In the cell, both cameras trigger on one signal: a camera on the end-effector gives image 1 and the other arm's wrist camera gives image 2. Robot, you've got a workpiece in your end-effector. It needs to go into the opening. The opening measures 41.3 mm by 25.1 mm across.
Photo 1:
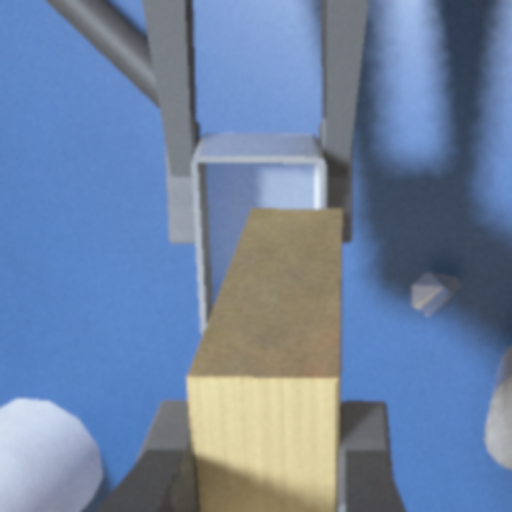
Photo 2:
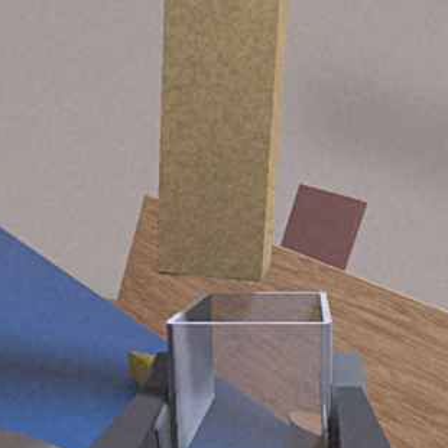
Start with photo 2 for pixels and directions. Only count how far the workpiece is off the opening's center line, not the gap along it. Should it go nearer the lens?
Yes
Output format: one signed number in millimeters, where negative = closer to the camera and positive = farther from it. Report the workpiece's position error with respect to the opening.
5.2
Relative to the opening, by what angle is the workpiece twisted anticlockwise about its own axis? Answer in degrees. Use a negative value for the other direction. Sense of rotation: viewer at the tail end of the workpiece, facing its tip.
1
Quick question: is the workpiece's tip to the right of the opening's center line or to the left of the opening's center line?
left
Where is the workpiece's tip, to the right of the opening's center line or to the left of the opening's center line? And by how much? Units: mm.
7.3 mm left
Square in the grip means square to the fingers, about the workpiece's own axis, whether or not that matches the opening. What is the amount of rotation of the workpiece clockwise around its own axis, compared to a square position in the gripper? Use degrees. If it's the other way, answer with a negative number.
0
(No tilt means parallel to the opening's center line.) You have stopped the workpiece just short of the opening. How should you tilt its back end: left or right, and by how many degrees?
Left, 5°
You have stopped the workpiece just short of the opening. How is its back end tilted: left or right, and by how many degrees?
Right, 5°
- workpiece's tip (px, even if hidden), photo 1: (298, 288)
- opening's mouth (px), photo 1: (261, 259)
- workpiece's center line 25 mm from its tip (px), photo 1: (292, 332)
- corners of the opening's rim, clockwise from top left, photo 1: (197, 162), (319, 163), (318, 346), (207, 348)
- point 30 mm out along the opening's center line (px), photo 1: (260, 308)
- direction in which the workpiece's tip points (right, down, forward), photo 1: [-0.01, -0.45, 0.90]
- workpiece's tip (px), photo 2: (220, 269)
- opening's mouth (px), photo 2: (258, 305)
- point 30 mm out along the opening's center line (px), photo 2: (255, 147)
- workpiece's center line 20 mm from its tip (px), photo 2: (226, 167)
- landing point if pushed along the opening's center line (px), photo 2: (221, 302)
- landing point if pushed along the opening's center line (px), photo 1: (297, 278)
